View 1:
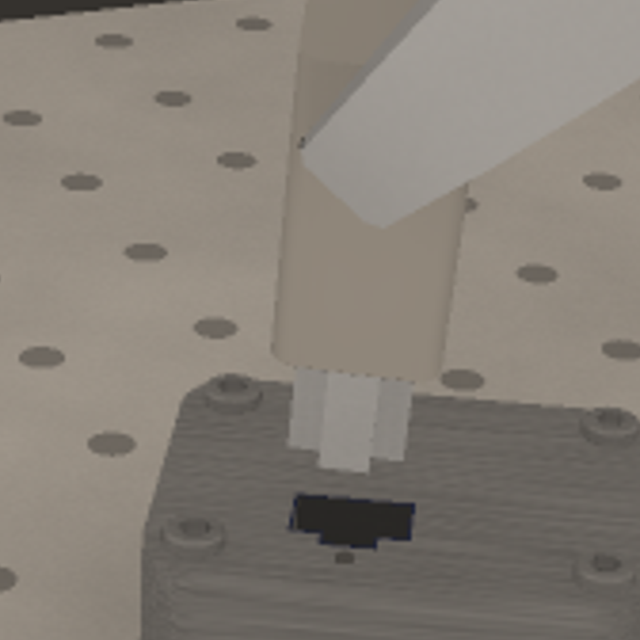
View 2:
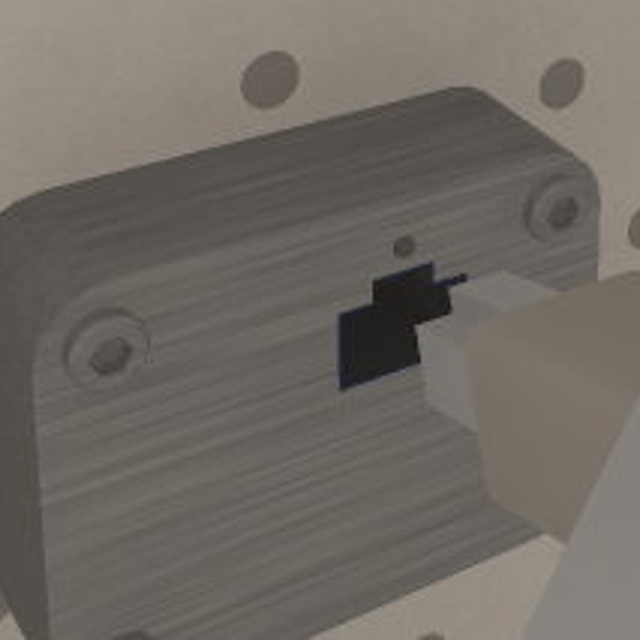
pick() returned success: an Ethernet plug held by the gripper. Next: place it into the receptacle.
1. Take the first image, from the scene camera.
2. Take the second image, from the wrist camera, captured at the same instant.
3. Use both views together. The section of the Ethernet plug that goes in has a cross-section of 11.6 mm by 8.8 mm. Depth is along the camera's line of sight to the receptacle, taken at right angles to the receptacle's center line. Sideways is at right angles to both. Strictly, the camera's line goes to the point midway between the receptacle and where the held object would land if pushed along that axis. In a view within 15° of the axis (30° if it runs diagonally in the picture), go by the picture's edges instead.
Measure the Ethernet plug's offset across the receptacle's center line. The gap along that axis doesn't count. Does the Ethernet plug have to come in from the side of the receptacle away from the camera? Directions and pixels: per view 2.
No
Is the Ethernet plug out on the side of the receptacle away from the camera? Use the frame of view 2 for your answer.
No
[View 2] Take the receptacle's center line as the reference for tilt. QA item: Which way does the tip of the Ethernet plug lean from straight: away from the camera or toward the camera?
The tip leans 15.9° away from the camera.
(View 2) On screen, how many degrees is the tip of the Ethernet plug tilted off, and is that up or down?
7.6°, down
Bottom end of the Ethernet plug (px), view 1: (348, 432)
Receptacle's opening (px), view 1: (352, 517)
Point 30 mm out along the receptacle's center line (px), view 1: (367, 258)
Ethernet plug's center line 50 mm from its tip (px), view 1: (394, 49)
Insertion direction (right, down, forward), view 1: [-0.08, 0.88, 0.47]
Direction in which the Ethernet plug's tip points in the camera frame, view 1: [-0.13, 0.69, 0.71]
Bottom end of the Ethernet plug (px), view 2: (484, 343)
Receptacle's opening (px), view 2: (403, 330)
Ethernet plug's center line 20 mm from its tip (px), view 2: (601, 397)
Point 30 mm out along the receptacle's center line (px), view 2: (589, 509)
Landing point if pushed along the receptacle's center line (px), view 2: (409, 274)
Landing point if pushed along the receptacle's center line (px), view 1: (342, 544)
